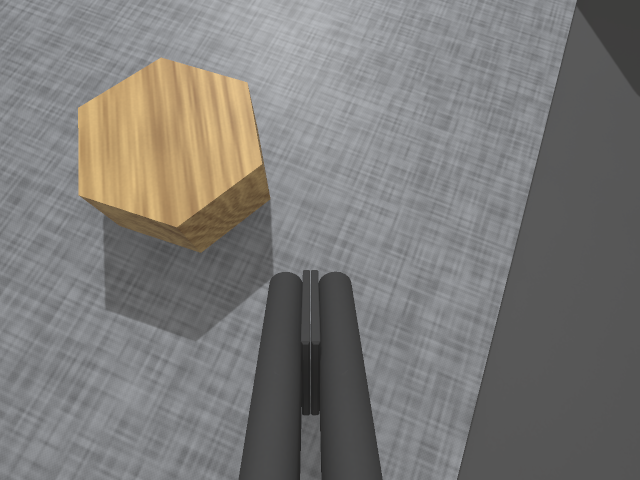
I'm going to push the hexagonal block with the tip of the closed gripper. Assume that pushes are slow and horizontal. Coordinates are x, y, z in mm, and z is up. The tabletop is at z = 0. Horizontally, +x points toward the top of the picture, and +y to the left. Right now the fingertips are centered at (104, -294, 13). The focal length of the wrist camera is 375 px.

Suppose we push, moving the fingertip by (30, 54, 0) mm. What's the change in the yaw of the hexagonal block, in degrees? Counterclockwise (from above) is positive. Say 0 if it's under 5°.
-48

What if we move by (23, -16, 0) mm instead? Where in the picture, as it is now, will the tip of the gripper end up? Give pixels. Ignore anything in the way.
(369, 221)

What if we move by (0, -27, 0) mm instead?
(413, 304)

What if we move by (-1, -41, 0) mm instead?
(465, 309)
